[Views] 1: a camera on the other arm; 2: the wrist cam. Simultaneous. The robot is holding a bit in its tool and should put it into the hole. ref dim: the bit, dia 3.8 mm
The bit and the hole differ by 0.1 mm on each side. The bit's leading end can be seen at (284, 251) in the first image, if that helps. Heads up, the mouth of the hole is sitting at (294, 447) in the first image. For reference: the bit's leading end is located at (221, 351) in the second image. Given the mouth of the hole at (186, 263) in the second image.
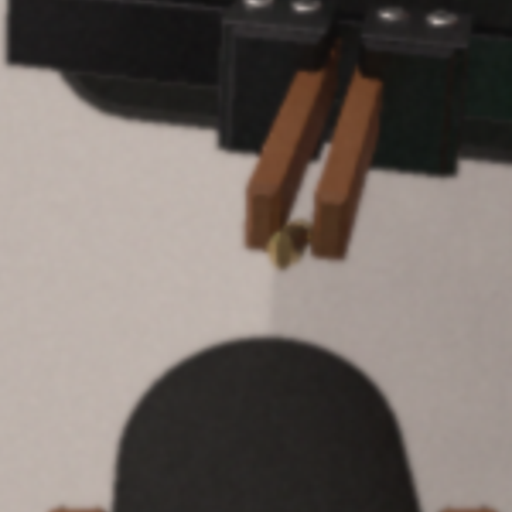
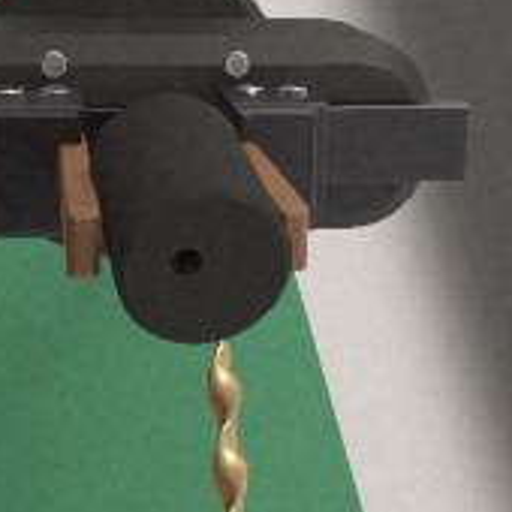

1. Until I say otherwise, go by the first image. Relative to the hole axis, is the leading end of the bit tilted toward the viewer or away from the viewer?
toward

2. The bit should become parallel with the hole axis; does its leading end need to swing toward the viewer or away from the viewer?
away

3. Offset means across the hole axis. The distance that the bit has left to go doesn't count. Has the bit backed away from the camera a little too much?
No

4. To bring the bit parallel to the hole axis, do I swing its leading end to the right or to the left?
right

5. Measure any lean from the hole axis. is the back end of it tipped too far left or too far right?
right
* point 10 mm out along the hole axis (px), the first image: (286, 381)
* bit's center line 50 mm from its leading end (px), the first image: (299, 233)
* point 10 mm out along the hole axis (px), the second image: (200, 303)
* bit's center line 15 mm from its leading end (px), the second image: (231, 476)
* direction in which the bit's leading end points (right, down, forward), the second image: [-0.09, -0.73, 0.67]
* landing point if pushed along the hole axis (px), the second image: (180, 235)
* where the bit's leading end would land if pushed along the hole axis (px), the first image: (305, 400)
